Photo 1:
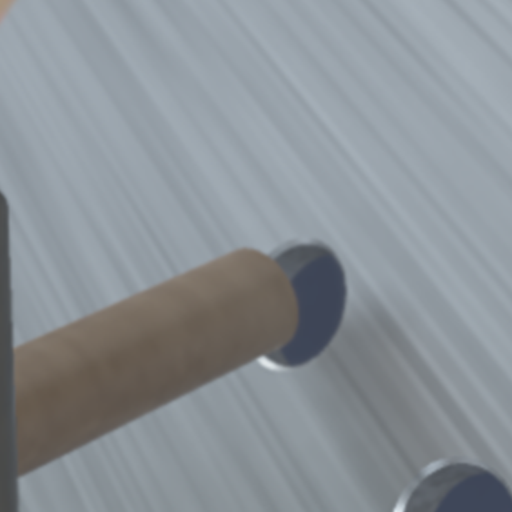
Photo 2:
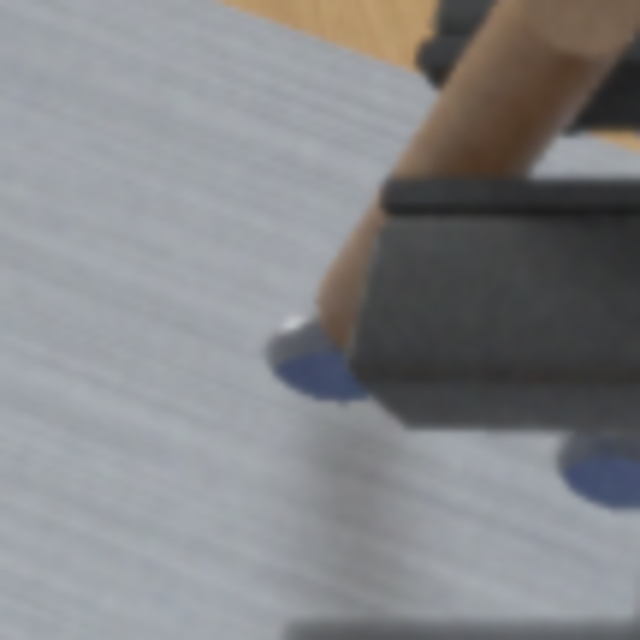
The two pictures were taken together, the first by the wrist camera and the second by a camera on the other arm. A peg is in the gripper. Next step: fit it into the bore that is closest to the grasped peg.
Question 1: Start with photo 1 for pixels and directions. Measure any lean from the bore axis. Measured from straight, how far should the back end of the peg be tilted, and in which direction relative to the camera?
7.7°, away from the camera
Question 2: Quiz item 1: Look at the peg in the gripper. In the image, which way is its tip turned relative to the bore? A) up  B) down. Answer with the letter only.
A
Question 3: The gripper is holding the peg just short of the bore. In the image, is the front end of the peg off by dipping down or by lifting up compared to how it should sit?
up
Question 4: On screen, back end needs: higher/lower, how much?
Higher, 32.2°
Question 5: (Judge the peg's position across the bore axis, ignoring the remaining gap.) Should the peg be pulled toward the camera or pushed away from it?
pushed
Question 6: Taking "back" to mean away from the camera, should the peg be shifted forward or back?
back
